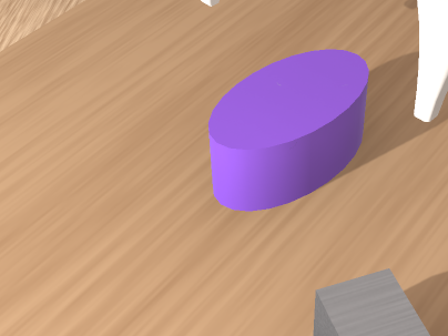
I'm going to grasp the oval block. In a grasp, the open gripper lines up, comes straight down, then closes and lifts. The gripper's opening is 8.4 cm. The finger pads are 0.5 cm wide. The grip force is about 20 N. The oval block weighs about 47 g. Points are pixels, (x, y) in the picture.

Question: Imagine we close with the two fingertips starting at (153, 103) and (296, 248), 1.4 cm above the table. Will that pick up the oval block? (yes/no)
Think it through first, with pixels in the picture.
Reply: Way in: clear.
The fingers overlap it by 1.3 cm from their tips.
They meet a corner or a slope.
That's too steep for friction to hold.
Answer: no
